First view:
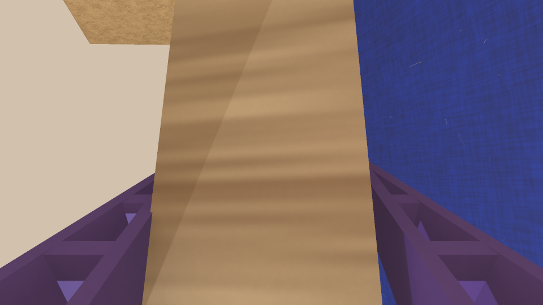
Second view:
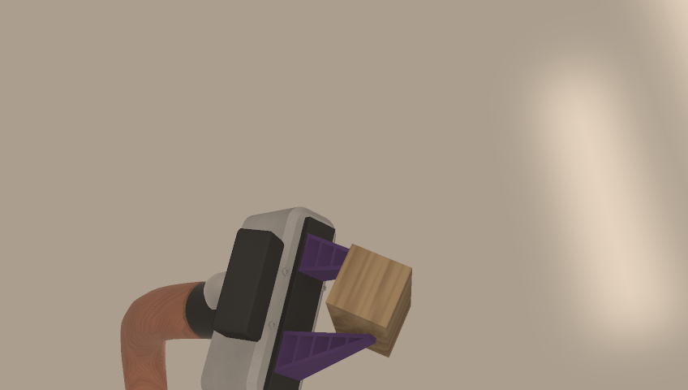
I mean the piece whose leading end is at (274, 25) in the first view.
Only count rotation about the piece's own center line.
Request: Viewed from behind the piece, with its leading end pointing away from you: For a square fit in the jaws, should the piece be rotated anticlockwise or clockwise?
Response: Clockwise
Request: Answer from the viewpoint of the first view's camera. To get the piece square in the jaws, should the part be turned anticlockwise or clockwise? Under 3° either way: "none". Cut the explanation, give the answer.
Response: Clockwise
